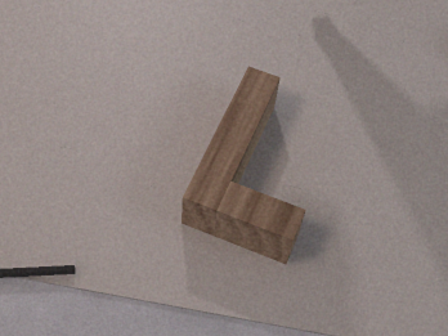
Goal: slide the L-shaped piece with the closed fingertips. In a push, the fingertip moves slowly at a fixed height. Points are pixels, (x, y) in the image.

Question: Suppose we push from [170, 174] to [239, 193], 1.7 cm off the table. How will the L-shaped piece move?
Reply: It slides, and turns counterclockwise by about 30° (seen from above).
